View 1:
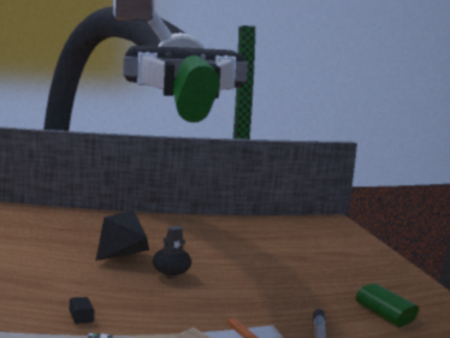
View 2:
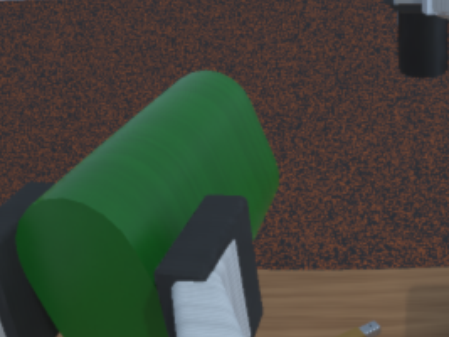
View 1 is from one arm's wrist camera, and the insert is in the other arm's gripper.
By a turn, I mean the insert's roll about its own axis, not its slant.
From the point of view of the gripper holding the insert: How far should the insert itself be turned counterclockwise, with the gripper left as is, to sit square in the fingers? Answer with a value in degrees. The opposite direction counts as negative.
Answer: -18
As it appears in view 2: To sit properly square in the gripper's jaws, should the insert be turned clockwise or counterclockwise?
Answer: Clockwise
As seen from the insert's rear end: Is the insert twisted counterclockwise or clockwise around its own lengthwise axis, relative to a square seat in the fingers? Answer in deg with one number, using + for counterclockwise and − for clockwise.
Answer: +18
